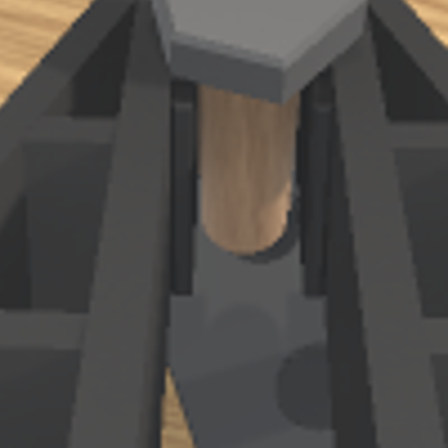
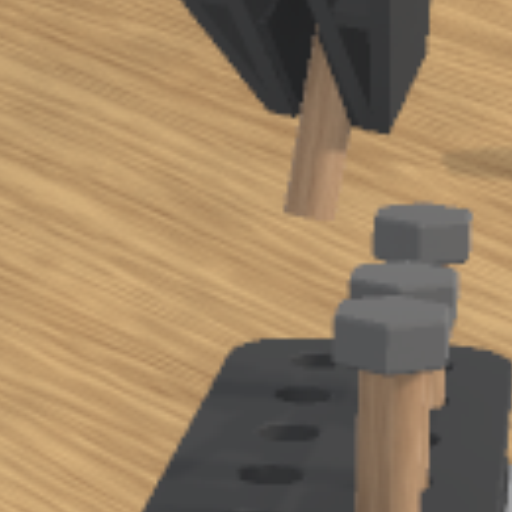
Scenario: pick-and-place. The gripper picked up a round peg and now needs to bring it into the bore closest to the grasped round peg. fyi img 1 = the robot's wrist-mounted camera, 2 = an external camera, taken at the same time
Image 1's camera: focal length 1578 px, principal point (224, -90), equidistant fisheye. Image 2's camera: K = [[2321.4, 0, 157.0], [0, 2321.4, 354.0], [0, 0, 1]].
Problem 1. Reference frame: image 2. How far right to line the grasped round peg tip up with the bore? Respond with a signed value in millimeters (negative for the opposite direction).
1.7

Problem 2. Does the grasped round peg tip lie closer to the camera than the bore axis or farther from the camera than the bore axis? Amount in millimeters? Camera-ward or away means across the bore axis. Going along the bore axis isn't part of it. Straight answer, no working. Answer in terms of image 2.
3.6 mm closer

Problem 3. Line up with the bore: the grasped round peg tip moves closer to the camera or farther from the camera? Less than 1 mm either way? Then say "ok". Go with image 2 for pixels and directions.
farther

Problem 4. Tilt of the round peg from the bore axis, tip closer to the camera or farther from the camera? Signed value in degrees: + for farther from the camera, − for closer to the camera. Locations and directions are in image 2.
-7.4

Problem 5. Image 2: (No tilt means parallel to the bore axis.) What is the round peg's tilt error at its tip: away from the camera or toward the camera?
The tip is off by 7.4° toward the camera.
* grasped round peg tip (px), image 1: (244, 213)
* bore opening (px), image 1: (260, 221)
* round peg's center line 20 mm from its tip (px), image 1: (248, 117)
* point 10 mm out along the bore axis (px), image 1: (253, 201)
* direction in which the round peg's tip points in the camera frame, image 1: [0.00, 0.55, 0.84]
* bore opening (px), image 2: (317, 360)
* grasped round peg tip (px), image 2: (308, 216)
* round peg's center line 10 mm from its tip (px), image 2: (320, 150)
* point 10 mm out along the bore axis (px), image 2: (318, 296)
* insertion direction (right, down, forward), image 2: [0.00, 0.96, 0.27]
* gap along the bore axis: 23.2 mm
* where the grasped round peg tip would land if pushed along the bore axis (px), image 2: (305, 366)
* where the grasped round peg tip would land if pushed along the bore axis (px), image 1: (260, 258)
